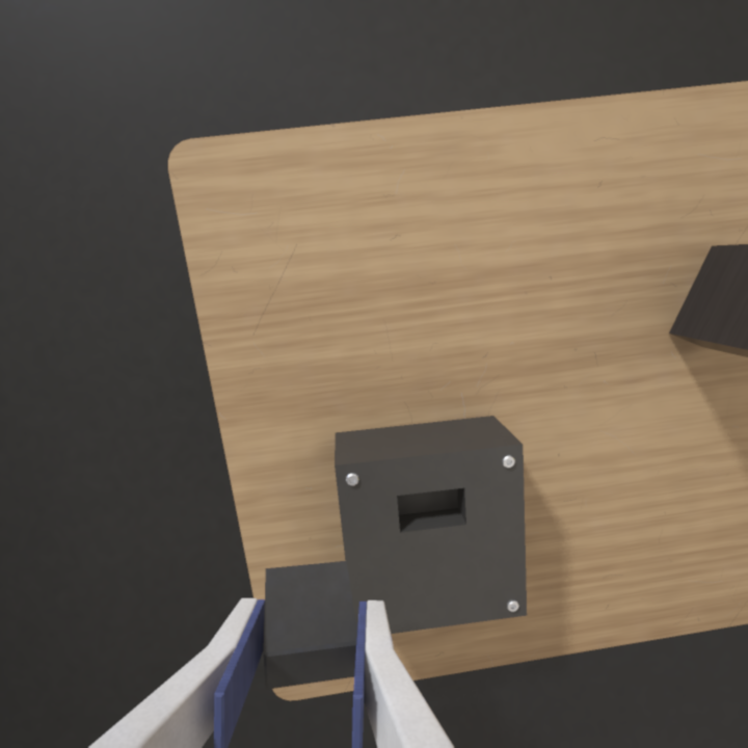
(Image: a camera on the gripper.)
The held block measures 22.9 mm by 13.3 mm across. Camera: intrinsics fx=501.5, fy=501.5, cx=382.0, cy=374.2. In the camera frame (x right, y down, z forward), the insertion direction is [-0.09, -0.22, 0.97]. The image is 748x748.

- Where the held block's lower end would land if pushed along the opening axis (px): (311, 532)

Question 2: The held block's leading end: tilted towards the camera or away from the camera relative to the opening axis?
Towards

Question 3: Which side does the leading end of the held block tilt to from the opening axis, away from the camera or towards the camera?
Towards
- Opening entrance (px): (432, 510)
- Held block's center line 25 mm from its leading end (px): (311, 658)

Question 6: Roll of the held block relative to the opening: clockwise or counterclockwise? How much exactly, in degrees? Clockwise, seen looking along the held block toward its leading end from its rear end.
Clockwise, 7 deg

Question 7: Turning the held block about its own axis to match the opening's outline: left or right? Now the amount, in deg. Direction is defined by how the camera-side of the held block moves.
Left, 7 deg

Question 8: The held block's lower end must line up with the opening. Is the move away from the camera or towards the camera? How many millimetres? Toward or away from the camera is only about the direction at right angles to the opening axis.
Towards, 2 mm

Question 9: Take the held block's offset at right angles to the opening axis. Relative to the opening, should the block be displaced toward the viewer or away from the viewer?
Toward the viewer
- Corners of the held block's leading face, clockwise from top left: (268, 568), (343, 560), (342, 590), (269, 598)
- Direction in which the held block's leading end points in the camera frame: [-0.19, -0.42, 0.89]
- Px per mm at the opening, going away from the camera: 2.6

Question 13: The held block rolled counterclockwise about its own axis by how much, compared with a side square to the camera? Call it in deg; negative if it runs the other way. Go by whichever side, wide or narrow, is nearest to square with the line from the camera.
-3
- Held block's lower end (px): (306, 579)
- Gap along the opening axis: 27 mm
